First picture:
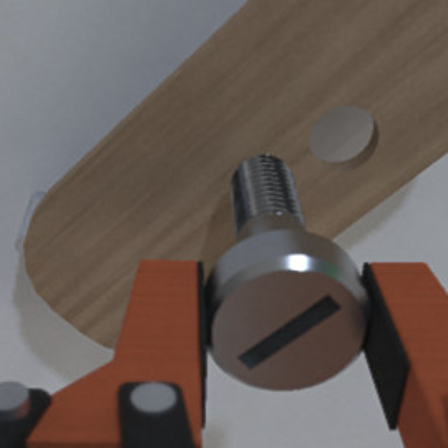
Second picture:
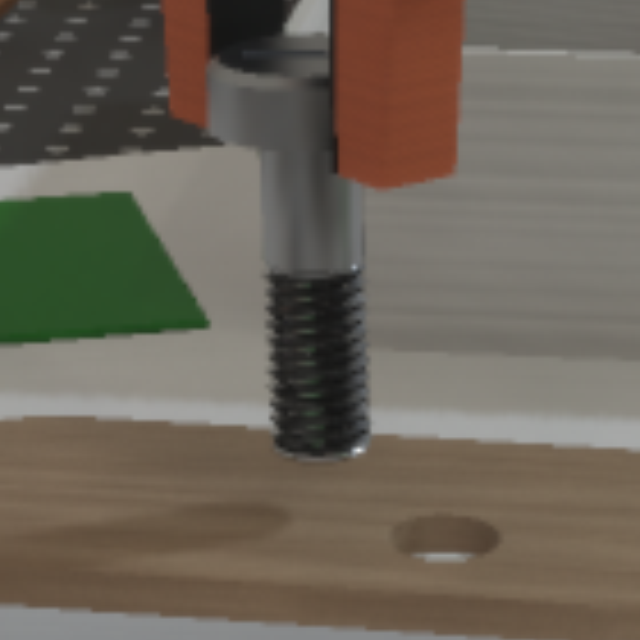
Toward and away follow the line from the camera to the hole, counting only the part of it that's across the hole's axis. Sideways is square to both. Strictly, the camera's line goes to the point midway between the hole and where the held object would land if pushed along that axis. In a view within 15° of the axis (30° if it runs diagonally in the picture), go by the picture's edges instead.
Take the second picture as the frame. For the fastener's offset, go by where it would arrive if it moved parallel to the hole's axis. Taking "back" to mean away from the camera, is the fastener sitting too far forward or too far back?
too far back
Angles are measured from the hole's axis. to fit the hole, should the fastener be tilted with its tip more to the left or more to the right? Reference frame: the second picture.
left
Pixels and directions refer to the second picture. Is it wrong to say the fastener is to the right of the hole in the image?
Yes
